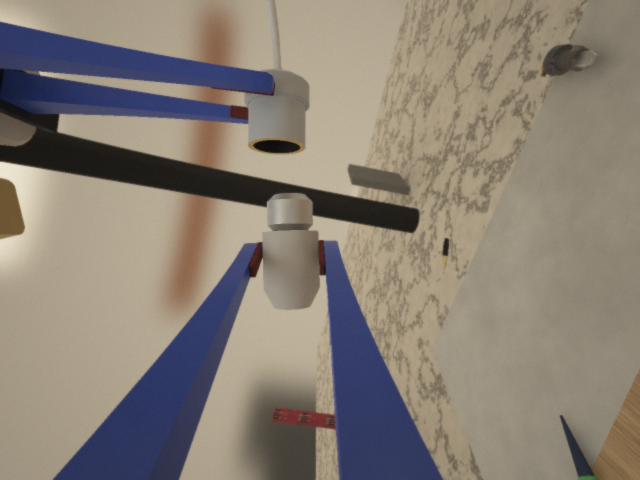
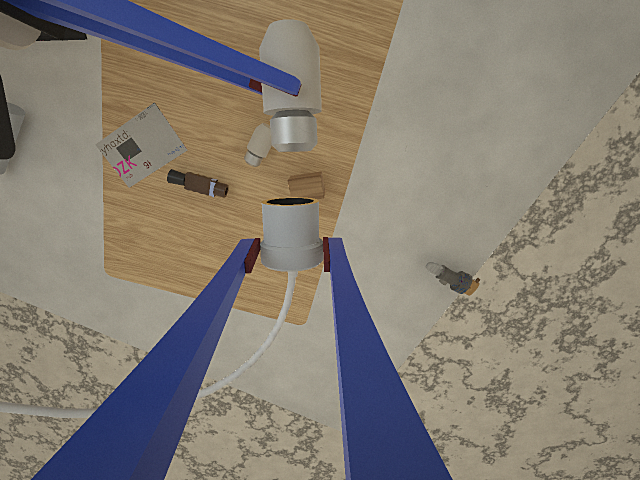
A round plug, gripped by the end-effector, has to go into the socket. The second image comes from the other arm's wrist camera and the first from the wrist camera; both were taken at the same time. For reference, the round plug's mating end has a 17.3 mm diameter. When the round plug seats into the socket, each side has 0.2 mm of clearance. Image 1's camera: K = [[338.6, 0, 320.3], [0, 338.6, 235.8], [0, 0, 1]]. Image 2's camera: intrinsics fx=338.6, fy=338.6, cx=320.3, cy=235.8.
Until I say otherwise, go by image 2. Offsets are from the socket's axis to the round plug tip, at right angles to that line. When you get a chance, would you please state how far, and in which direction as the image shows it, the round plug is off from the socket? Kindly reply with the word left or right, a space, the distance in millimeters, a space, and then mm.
right 2.3 mm
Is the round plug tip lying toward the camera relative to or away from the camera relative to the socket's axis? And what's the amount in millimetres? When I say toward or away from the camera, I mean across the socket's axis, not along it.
4.6 mm away
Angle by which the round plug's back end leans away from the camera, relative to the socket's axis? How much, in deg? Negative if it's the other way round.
2
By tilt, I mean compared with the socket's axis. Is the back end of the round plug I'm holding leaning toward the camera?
No.
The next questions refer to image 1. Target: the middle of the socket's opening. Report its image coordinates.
(276, 146)
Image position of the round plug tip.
(289, 195)
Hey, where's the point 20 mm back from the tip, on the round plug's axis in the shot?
(290, 247)
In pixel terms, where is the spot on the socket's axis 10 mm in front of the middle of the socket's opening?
(276, 173)
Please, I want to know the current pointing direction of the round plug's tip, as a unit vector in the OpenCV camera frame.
[-0.03, -1.00, 0.05]
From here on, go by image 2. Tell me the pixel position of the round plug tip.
(294, 151)
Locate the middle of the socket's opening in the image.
(290, 201)
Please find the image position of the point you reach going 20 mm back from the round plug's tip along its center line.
(291, 94)
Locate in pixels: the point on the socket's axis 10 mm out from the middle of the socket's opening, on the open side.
(289, 174)
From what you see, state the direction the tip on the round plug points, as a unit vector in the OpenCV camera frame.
[0.04, 0.98, 0.21]
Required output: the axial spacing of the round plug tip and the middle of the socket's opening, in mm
18.2
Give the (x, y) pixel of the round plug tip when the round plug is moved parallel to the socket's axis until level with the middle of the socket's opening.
(296, 199)
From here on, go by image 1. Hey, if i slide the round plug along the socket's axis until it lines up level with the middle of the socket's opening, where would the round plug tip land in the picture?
(289, 148)
